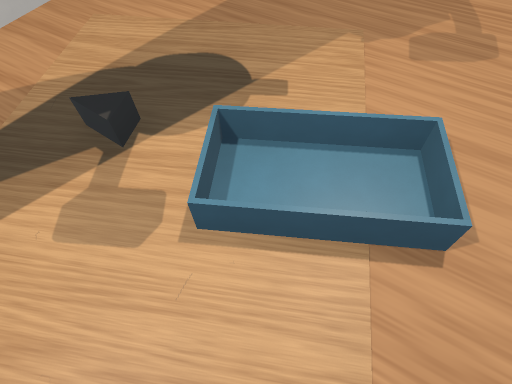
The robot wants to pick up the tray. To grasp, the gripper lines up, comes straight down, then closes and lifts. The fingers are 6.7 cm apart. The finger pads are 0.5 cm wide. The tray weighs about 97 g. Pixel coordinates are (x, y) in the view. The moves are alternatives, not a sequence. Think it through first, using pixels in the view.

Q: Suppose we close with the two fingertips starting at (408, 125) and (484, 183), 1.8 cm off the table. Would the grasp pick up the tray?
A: Way in: clear.
The fingers overlap it by 1.6 cm from their tips.
They only catch its edge, so the first finger pushes it aside.
Answer: No

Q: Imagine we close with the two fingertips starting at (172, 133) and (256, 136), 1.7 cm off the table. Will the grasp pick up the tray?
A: Way in: clear.
The fingers overlap it by 1.8 cm from their tips.
Width at the pads: 0.3 cm
Once gripped, the pads press on it head-on.
Weight: about 97 g
Center of mass: (319, 177), 8.7 cm horizontally from the middle of where it's gripped
The pads can hold that.
Answer: Yes.

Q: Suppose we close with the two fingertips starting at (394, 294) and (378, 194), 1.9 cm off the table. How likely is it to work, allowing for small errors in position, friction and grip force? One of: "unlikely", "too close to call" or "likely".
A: Way in: clear.
The fingers overlap it by 1.5 cm from their tips.
Width at the pads: 0.3 cm
Once gripped, the pads press on it about 5° from head-on.
Weight: about 97 g
Center of mass: (319, 177), 5.7 cm horizontally from the middle of where it's gripped
The pads can hold that.
Answer: likely

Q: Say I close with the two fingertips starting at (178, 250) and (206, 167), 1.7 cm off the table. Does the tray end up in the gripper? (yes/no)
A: Way in: a finger hits the tray at (206, 151).
Answer: no

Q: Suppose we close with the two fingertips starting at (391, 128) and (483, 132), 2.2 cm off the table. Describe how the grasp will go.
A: Way in: a finger hits the tray at (396, 118).
Answer: A finger hits the tray on the way in.

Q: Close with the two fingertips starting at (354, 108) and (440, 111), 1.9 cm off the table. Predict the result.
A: Way in: clear.
Between the pads: nothing. They close 2.0 cm to the side of it.
Answer: The fingers miss it, and close on air.
